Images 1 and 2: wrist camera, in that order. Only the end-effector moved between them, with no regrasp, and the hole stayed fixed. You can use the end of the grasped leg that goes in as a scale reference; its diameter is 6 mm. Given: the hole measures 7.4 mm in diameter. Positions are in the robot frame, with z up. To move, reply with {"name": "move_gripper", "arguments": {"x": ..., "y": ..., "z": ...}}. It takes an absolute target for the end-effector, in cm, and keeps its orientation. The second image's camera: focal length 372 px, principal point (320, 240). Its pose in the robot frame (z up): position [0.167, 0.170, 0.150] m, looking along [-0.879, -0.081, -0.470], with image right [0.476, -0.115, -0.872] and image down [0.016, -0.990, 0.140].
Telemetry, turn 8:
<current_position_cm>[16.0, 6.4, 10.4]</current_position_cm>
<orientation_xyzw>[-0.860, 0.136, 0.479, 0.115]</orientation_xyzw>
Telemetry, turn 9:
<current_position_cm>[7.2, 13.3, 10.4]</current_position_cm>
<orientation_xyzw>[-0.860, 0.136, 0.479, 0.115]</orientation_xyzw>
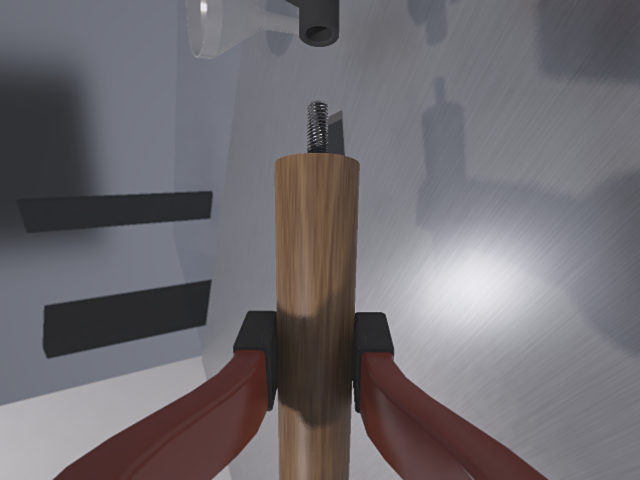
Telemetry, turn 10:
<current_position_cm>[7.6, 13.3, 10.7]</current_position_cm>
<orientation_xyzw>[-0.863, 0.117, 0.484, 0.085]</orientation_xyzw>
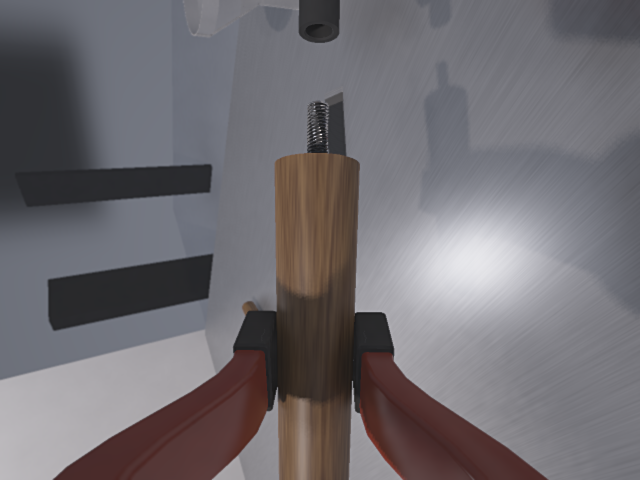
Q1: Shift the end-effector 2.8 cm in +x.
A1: {"name": "move_gripper", "arguments": {"x": 10.4, "y": 13.3, "z": 10.7}}

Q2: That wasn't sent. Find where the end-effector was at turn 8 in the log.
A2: [16.0, 6.4, 10.4]
